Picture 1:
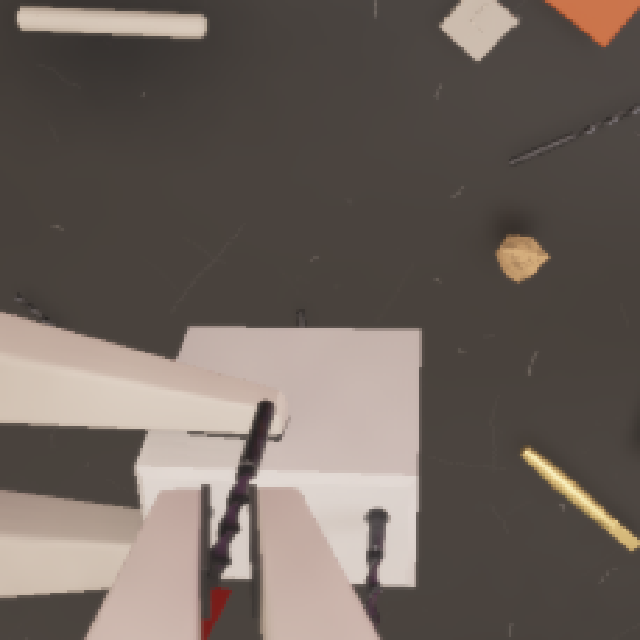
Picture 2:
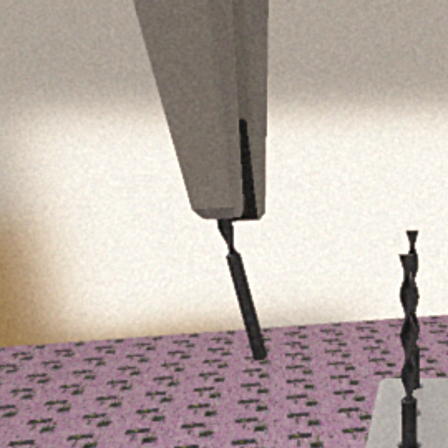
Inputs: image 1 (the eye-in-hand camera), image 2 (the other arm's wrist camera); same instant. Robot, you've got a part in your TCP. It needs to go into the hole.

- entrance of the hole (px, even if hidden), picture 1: [288, 515]
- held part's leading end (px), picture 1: [266, 407]
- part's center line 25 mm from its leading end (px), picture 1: [245, 475]
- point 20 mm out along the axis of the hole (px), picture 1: [276, 584]
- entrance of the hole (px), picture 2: [411, 412]
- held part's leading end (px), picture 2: [261, 358]
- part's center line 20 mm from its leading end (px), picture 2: [237, 270]
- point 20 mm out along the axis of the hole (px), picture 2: [410, 330]
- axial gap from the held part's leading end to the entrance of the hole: 13.5 mm
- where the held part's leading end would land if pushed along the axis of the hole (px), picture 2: [266, 413]
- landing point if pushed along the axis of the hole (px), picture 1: [276, 366]
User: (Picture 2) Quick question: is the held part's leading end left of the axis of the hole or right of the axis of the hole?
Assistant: left
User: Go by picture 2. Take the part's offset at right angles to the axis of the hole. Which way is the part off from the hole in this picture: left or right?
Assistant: left
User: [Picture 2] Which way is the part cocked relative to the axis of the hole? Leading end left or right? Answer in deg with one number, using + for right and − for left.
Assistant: 9
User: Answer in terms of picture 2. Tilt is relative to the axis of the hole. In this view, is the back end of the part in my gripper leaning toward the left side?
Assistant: Yes
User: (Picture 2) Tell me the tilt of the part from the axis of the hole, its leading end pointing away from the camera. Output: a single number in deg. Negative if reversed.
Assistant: -2
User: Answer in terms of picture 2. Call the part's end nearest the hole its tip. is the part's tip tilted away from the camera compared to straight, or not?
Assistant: no
